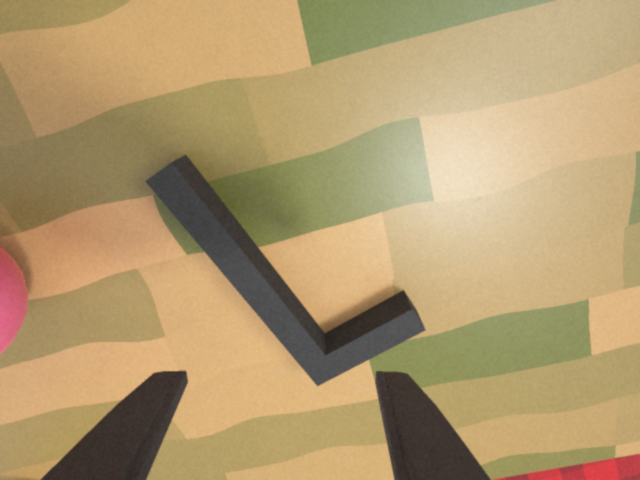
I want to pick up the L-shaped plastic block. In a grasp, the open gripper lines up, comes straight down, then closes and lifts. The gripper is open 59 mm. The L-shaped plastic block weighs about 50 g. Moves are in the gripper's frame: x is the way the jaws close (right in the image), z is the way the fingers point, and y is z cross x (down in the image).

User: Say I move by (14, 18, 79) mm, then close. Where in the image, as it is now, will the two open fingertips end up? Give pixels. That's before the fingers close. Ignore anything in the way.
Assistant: (266, 296) and (378, 297)

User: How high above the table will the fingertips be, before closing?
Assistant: 8 mm

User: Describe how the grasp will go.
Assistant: A finger hits the L-shaped plastic block on the way in.

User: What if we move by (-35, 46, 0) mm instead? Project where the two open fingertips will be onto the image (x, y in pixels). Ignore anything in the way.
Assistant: (103, 476) and (269, 476)

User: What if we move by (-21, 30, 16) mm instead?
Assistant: (154, 407) and (309, 407)
